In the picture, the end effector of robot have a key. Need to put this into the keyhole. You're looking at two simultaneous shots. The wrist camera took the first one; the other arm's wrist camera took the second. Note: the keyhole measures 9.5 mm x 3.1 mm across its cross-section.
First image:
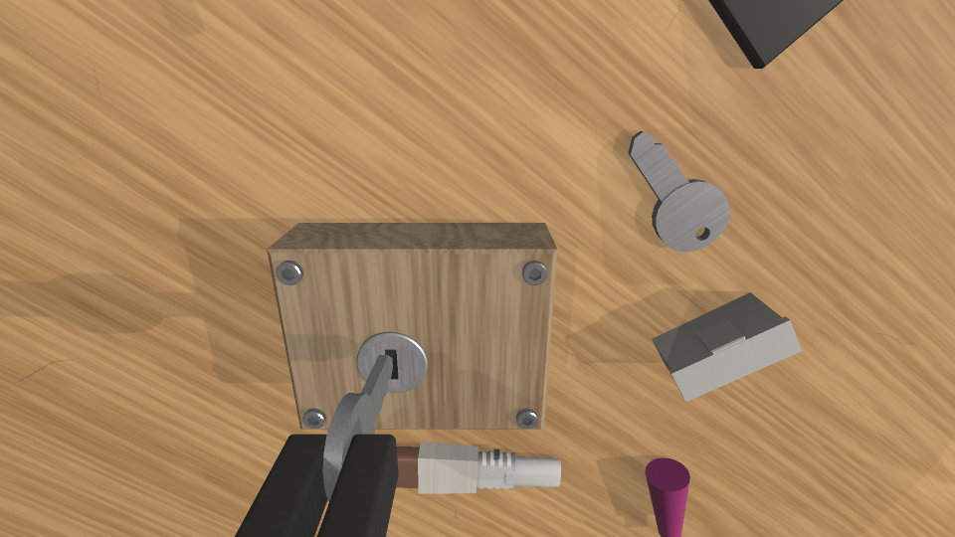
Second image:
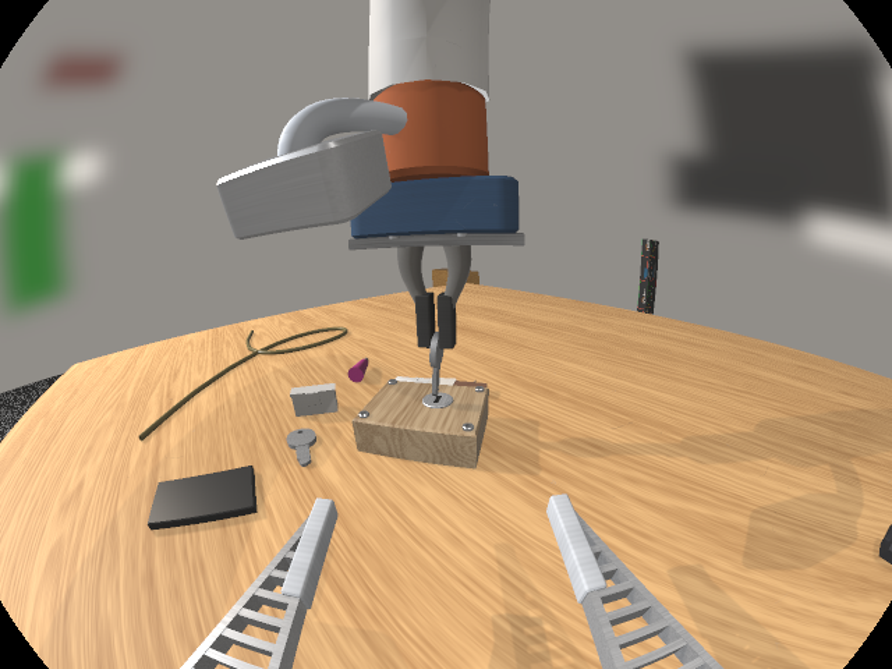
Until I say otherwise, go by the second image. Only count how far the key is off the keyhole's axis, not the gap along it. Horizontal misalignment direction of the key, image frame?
left

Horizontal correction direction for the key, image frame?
right

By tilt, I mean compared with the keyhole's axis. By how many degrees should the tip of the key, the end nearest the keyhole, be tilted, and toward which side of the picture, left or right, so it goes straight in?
4° to the right

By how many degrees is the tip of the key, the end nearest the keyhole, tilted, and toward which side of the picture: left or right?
4° to the left

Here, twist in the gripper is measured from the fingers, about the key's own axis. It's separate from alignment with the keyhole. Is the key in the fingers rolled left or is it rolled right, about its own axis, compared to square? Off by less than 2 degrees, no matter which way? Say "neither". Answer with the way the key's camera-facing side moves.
neither

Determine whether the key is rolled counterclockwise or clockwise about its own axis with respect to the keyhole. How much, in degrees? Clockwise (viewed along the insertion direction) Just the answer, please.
0 degrees

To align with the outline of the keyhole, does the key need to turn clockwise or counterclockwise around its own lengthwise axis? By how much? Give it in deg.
0 degrees

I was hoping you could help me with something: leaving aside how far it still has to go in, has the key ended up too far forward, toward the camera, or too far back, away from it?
forward

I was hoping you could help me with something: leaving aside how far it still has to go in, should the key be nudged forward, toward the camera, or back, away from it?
back

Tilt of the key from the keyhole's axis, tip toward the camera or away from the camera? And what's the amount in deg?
1 degree away

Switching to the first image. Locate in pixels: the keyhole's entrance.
(391, 364)

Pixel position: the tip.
(388, 362)

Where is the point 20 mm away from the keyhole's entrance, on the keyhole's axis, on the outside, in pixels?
(376, 415)

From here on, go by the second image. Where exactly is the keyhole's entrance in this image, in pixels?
(437, 399)

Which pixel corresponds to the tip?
(435, 395)

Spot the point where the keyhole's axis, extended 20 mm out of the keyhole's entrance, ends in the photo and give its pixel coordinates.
(436, 369)

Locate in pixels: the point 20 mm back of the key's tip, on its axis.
(436, 364)

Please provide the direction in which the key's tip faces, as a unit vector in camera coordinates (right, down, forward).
[-0.05, 0.95, 0.30]

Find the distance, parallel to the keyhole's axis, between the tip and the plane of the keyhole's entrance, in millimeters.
4.8 mm

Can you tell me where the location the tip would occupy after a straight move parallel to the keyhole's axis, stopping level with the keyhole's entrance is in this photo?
(435, 402)

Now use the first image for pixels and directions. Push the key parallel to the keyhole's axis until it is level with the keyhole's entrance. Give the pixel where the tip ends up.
(391, 352)
